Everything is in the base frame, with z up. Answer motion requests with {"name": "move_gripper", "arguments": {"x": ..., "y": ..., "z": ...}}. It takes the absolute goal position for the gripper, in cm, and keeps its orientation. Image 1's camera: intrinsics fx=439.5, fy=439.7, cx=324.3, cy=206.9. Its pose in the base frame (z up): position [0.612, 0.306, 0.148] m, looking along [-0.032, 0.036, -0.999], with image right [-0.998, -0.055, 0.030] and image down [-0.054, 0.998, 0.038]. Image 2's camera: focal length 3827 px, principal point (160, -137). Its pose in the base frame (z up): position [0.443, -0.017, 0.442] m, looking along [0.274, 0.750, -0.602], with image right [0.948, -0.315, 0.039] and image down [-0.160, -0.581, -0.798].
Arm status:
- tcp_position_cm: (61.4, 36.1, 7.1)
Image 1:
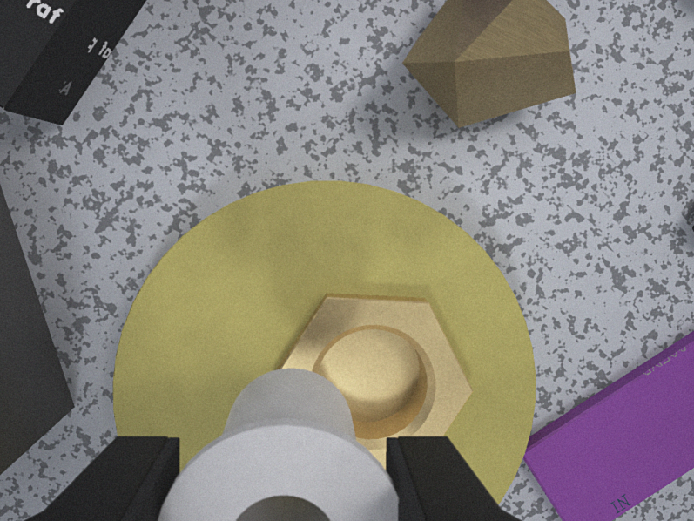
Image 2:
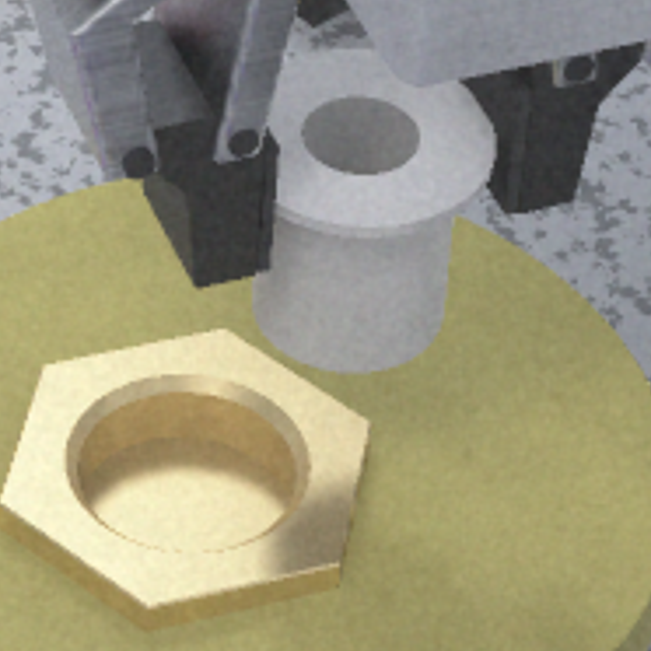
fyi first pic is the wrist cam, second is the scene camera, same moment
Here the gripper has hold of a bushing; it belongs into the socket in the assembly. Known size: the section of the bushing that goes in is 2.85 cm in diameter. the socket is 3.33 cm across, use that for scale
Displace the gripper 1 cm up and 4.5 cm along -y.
{"name": "move_gripper", "arguments": {"x": 61.4, "y": 31.6, "z": 8.1}}
